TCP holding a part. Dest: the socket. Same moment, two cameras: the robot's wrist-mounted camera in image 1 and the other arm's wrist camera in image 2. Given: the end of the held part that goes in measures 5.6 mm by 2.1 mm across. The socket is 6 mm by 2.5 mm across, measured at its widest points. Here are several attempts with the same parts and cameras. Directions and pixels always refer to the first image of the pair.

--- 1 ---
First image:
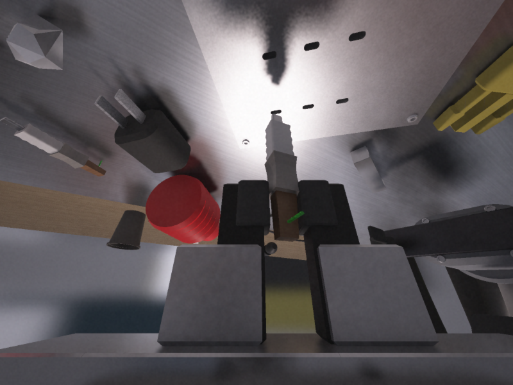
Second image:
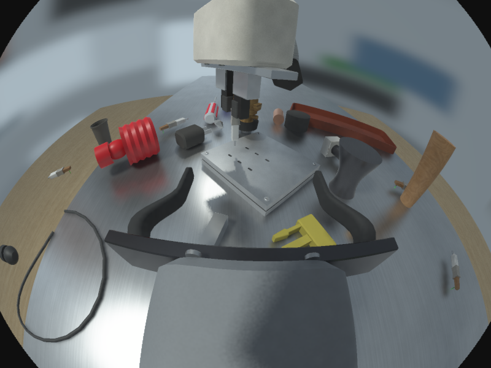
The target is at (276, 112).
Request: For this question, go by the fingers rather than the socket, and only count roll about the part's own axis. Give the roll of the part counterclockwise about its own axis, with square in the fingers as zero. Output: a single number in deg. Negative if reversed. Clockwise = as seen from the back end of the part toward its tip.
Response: -20

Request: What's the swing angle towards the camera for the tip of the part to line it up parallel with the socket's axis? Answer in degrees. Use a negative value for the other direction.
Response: 0

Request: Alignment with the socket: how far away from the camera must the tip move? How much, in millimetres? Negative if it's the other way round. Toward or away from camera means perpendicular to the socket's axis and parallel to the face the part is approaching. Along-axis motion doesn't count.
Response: 6.4

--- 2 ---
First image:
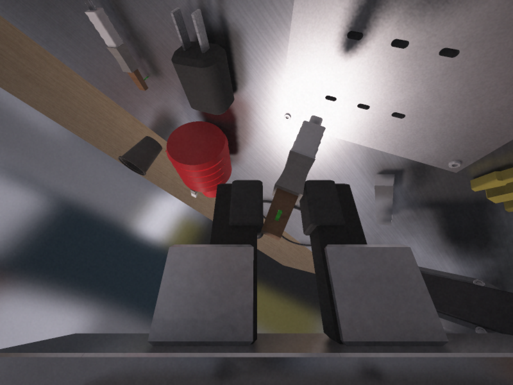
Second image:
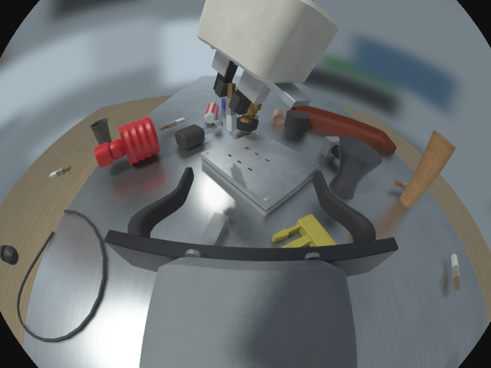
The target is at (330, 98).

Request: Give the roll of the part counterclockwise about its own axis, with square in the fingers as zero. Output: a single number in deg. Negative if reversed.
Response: -2

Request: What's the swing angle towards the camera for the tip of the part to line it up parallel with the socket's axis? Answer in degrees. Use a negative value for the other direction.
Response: -1

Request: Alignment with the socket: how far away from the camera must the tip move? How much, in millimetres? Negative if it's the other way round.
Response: 4.1

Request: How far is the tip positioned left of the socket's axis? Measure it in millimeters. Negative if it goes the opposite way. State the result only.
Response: 2.8

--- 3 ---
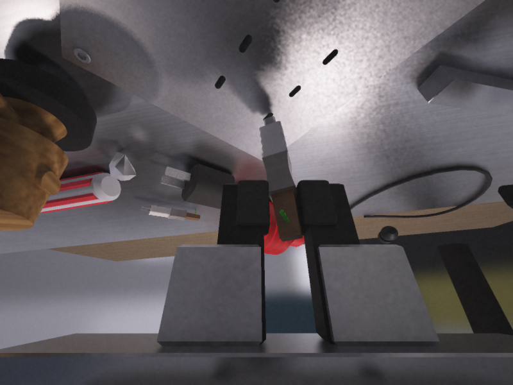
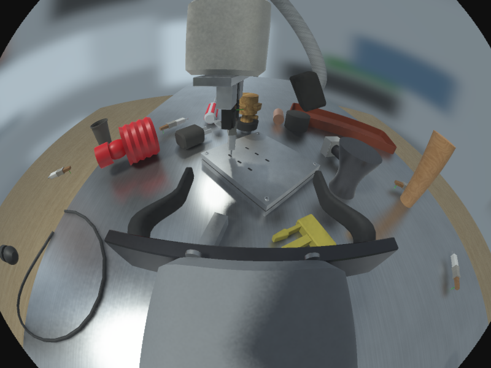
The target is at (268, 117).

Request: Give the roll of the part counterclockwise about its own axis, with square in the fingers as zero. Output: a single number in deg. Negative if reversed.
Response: 20

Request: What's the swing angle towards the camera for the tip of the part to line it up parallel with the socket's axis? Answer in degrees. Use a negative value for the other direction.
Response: 2

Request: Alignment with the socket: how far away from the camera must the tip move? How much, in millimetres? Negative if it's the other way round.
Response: 1.0

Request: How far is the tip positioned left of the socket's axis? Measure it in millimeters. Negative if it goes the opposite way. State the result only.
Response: -0.5

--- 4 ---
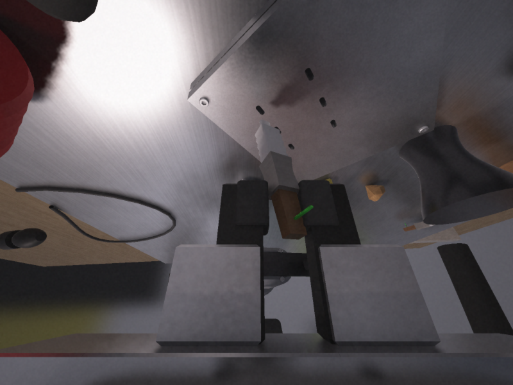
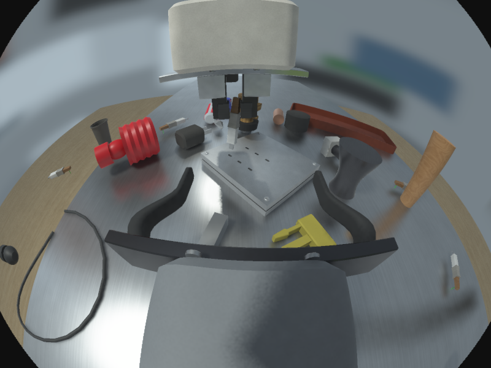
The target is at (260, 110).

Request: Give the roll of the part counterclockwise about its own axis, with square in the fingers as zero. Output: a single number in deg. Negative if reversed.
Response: -28

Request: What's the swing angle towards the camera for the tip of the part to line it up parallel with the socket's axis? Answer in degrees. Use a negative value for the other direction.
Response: 2

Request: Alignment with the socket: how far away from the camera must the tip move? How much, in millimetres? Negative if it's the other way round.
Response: -0.5

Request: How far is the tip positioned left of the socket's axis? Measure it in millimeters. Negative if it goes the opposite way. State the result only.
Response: -1.4

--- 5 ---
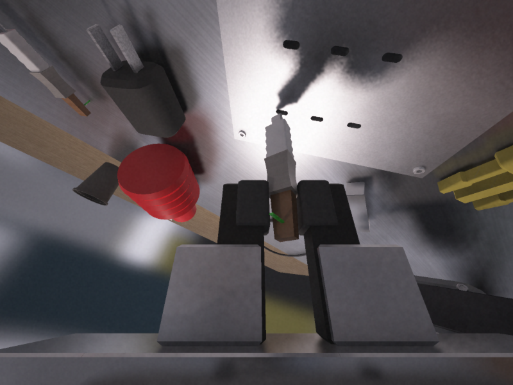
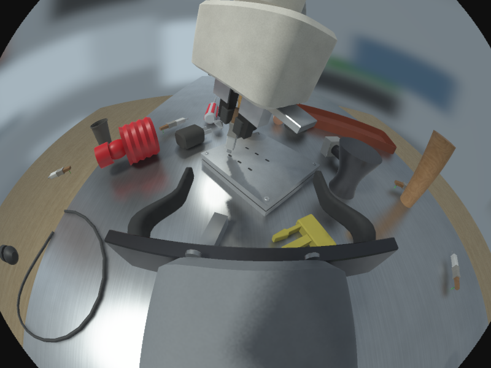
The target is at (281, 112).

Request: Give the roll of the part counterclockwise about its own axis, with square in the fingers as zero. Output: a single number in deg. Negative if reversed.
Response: 31

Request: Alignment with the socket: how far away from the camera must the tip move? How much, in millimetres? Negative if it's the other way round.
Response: -0.5

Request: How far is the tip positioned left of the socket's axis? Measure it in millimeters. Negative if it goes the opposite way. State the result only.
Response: 1.7

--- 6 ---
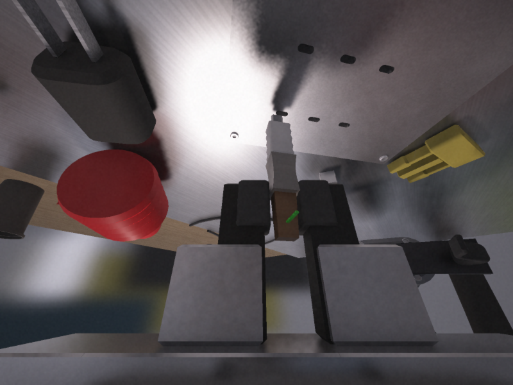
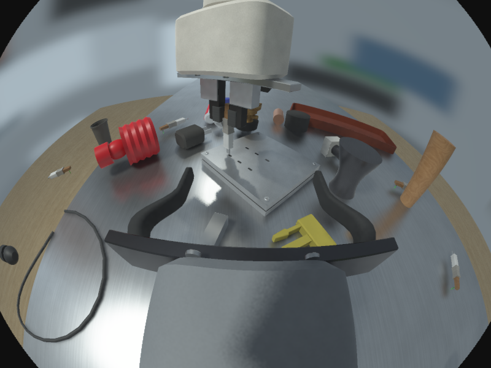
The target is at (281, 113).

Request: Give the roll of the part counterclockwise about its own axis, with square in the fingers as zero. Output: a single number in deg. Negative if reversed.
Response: -11

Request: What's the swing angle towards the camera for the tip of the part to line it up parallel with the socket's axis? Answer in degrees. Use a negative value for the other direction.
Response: 0

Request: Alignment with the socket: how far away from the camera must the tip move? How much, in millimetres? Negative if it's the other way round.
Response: 0.7

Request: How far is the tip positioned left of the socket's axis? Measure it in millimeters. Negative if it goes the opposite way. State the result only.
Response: 2.5
